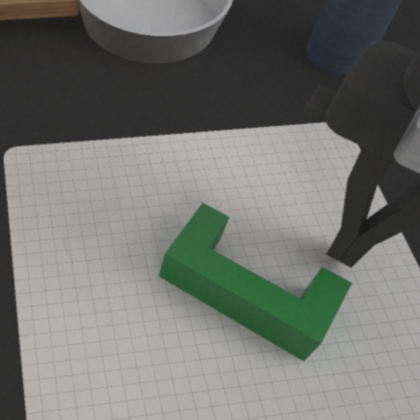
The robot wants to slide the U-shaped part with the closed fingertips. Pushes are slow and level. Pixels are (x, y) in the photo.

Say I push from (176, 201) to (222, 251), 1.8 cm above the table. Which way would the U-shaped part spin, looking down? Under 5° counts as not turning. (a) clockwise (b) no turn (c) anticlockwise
b
